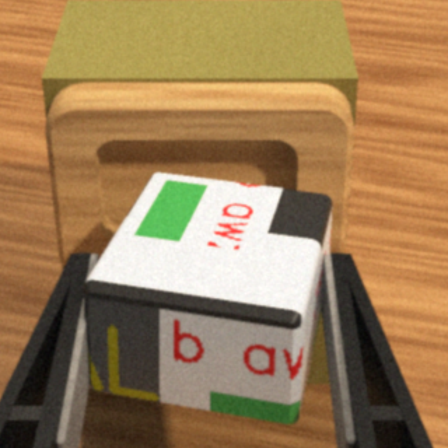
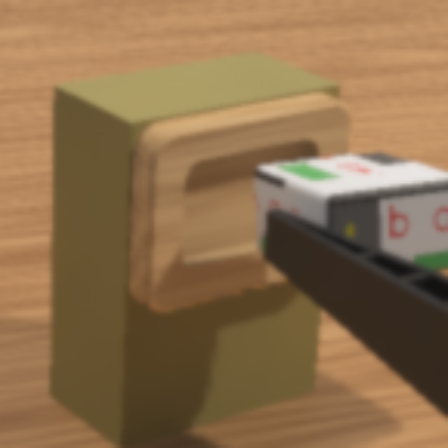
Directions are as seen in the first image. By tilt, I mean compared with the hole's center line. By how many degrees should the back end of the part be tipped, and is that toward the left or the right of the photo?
13°, toward the right.
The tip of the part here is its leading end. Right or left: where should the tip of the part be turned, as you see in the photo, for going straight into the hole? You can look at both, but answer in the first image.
left
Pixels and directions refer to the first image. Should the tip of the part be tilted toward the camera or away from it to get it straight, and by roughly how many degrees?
Toward the camera, 9°
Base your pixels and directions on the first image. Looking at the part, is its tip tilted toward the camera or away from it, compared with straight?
away
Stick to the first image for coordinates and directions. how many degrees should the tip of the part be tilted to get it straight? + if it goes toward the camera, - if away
+9°
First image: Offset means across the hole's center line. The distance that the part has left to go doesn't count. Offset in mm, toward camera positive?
2.7 mm
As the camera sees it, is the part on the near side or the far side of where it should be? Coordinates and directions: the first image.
the near side
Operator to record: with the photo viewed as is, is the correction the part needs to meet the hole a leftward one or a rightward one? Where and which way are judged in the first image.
Leftward
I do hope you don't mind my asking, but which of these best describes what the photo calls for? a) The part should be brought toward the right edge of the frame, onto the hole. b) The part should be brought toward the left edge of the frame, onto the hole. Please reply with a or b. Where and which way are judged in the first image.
b
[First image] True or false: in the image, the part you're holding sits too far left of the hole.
False
